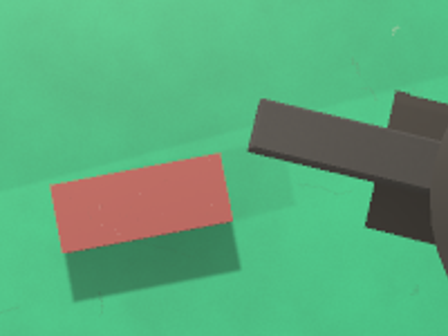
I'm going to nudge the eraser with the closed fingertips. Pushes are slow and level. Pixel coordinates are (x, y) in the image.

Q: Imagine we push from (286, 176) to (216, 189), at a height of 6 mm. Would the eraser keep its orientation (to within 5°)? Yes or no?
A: Yes
